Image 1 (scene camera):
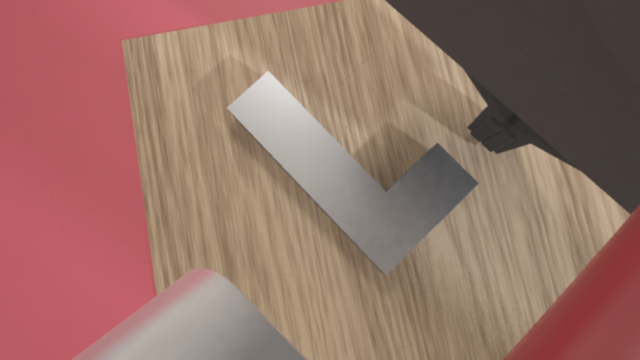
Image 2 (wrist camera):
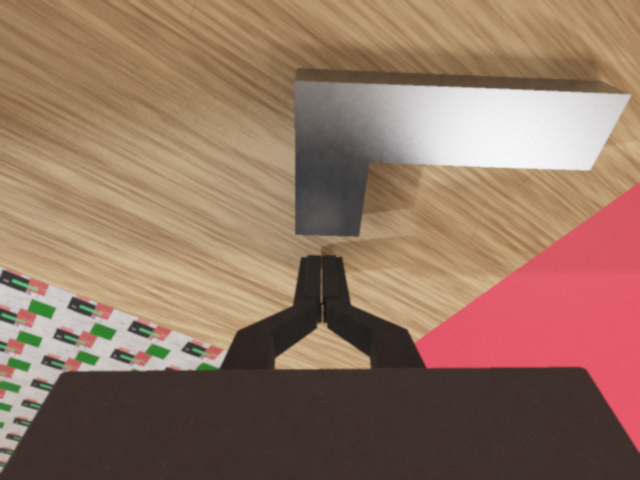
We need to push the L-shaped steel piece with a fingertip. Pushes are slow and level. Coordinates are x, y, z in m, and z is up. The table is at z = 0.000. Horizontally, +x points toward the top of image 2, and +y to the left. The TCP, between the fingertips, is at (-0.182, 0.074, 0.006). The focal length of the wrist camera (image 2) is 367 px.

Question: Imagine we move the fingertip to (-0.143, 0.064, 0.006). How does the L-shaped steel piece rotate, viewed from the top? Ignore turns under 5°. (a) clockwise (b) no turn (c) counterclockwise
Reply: a
